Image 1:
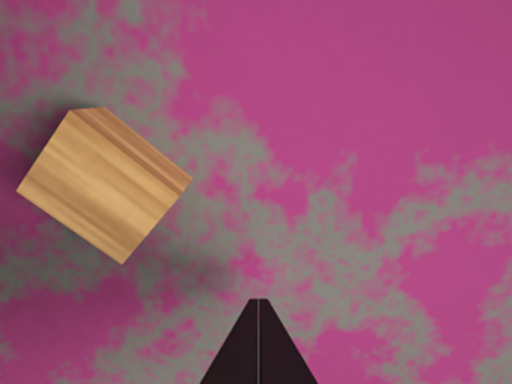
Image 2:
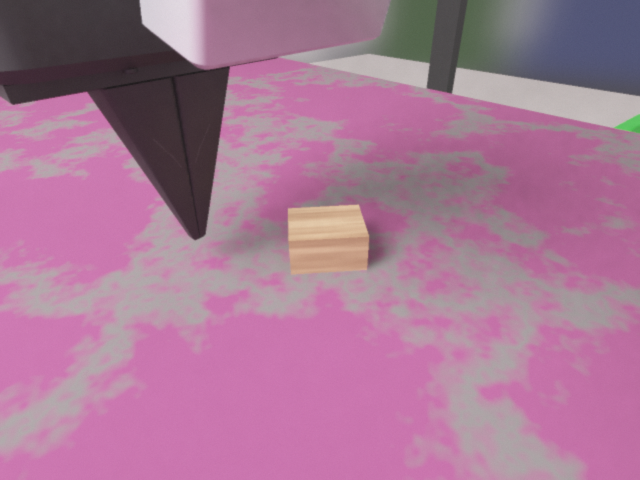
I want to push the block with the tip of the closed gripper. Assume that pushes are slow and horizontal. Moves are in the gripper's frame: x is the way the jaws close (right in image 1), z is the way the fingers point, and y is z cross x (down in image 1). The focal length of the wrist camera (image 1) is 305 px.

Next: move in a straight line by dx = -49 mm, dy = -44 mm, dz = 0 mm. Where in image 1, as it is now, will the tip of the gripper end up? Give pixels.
(106, 189)

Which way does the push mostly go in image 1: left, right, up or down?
left

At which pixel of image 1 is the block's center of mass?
(112, 184)

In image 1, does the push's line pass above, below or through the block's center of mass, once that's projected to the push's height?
Through it

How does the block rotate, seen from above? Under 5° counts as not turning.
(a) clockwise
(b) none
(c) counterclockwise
b

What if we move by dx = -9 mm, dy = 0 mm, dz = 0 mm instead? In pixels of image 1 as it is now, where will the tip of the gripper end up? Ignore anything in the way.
(232, 302)

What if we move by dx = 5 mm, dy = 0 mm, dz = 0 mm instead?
(271, 302)

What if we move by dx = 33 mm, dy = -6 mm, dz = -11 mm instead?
(359, 309)

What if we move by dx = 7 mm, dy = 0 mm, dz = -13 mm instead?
(281, 328)
